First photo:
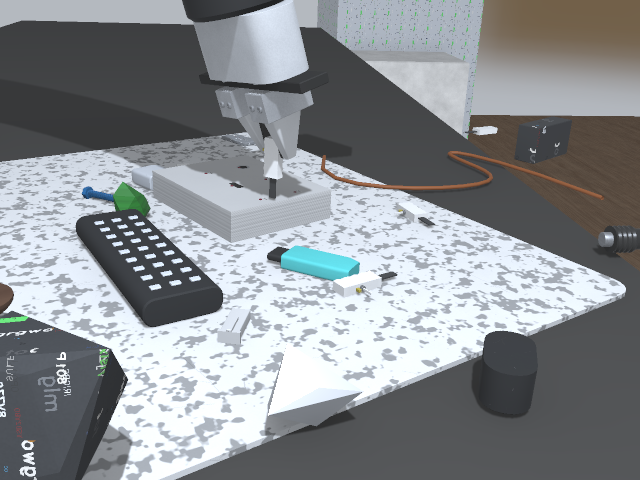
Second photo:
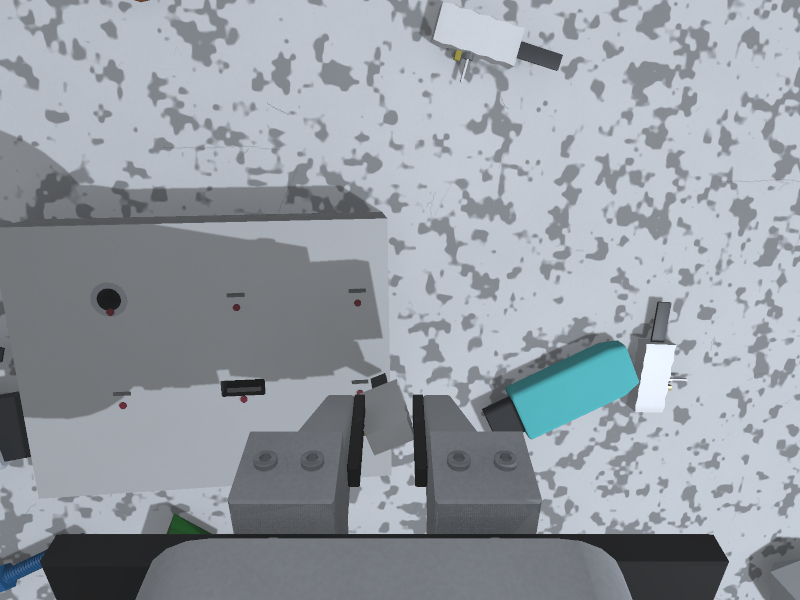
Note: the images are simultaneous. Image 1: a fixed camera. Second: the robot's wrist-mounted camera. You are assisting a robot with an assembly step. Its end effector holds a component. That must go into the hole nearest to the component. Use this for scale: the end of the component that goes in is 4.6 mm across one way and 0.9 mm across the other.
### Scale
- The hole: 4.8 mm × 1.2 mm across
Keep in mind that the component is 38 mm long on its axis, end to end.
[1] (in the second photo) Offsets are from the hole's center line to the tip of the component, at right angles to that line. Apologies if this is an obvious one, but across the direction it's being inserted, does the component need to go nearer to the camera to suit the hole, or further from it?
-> further
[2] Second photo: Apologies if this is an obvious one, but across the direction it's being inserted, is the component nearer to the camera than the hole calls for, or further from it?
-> nearer
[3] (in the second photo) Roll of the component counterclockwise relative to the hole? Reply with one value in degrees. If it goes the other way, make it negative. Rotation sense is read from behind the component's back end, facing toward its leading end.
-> 19.9
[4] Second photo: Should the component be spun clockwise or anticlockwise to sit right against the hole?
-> clockwise
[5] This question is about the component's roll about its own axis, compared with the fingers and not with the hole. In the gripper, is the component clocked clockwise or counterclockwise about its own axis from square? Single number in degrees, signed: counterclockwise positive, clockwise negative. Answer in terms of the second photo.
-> 20.7
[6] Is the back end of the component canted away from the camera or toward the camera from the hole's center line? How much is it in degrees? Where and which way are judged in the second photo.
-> 1.0 deg toward
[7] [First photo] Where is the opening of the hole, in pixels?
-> (265, 198)
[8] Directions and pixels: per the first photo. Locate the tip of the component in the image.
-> (272, 197)
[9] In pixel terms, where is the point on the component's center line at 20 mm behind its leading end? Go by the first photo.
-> (273, 167)
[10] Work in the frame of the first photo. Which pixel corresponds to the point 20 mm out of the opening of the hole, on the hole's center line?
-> (265, 168)
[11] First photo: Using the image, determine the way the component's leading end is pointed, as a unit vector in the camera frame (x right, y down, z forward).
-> [-0.05, 0.93, 0.37]
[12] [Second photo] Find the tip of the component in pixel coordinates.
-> (378, 377)
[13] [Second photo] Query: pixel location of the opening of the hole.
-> (359, 381)
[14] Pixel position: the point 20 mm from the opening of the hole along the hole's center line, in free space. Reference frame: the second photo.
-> (363, 411)
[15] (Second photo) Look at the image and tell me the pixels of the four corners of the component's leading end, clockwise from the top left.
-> (370, 378), (385, 372), (386, 375), (371, 381)
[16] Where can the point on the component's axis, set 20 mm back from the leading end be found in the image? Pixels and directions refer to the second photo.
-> (384, 404)
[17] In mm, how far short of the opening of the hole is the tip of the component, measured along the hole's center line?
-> 1.7 mm
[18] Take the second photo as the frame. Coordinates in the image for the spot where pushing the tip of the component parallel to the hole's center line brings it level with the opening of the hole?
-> (377, 374)
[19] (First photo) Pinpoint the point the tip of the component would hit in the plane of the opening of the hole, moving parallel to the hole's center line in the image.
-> (272, 200)
